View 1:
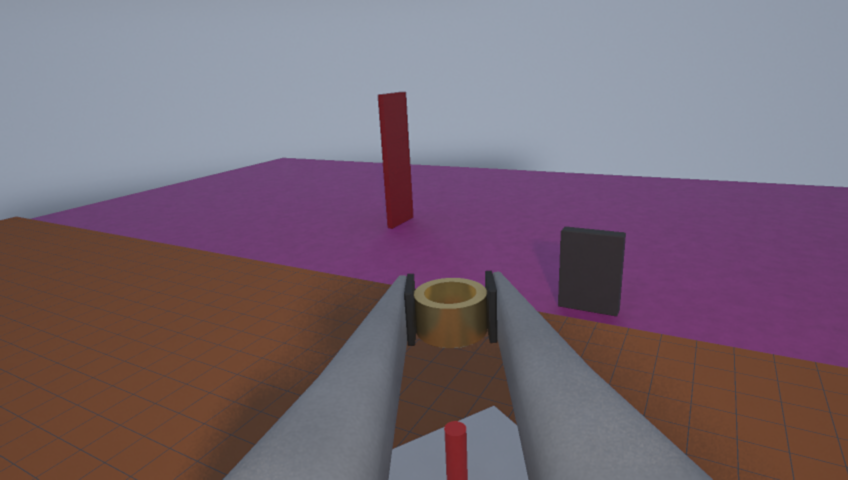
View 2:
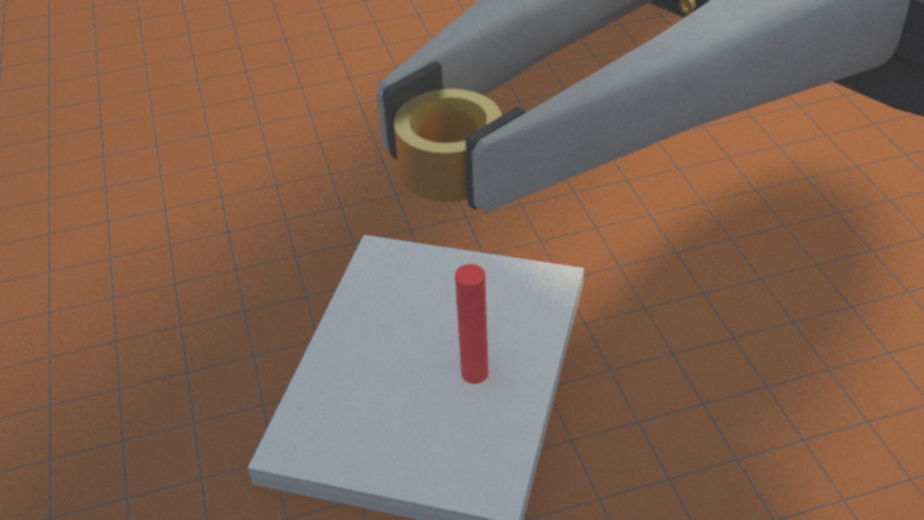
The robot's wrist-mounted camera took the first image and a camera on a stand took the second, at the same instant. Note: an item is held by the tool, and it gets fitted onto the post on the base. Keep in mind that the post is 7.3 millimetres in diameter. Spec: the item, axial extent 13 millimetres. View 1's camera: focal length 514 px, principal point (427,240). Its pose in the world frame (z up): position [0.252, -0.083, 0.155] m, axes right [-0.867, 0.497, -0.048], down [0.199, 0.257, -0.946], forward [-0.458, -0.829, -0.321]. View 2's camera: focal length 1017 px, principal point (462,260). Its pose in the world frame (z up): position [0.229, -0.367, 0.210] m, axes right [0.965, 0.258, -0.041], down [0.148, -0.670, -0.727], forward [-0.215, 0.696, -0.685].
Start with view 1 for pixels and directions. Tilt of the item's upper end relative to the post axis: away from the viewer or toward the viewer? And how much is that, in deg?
0°
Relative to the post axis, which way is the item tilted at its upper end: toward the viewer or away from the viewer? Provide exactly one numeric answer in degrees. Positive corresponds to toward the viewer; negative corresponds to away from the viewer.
0
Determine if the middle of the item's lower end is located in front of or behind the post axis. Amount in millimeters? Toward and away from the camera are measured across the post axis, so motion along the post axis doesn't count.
Behind, 4 mm
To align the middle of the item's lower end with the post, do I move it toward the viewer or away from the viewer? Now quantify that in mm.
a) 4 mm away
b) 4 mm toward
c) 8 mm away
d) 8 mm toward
b
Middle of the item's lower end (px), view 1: (451,330)
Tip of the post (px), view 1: (455,428)
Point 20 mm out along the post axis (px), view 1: (453,375)
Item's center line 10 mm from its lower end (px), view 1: (450,301)
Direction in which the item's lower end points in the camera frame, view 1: [0.05, 0.94, 0.32]
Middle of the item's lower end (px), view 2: (450,169)
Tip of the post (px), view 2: (470,274)
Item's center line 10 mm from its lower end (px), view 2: (448,131)
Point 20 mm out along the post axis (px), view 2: (466,209)
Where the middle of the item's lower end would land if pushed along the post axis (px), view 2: (457,283)
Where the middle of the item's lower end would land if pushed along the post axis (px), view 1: (455,420)
